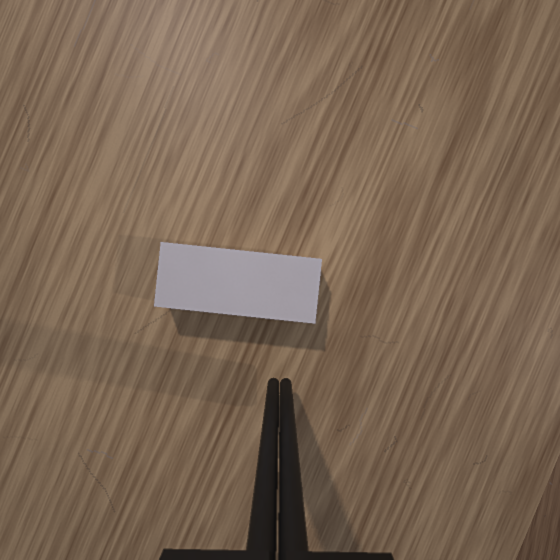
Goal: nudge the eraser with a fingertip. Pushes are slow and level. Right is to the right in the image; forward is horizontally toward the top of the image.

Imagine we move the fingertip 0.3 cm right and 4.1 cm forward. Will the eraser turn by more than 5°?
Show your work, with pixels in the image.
The push goes from (279, 399) to (286, 294).
In the image, it goes mostly up.
The center of mass is at (240, 282).
The push's line passes right of the center of mass.
Pushing up, right of the center of mass, turns it counterclockwise.
Answer: Yes
